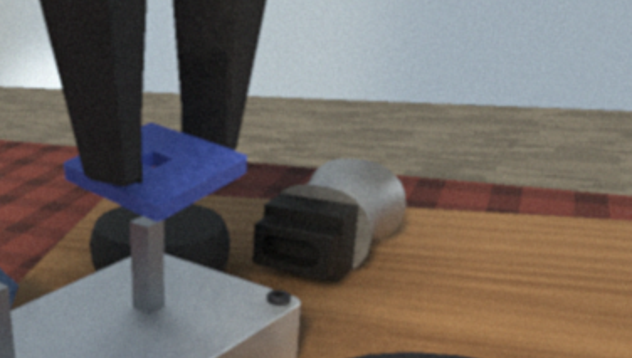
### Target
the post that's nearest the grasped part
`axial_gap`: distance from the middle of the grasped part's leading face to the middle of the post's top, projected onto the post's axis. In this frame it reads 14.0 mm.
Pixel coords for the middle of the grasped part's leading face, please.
(153, 175)
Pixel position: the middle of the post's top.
(146, 220)
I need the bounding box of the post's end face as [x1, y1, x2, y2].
[129, 215, 163, 226]
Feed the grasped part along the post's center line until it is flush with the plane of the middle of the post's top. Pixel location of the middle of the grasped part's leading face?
(154, 224)
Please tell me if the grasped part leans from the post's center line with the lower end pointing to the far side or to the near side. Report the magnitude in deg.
10 deg to the far side
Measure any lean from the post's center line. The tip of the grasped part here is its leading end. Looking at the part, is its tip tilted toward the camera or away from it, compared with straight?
away
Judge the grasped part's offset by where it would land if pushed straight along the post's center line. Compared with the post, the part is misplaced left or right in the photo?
Right
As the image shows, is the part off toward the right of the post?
Yes
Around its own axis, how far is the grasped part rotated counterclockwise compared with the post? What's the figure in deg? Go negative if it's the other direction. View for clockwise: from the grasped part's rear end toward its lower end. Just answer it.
-2
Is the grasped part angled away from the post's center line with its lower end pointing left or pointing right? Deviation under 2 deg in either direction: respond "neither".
neither
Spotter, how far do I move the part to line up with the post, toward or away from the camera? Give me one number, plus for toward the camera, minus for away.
-3.0 mm
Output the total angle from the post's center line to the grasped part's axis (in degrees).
10
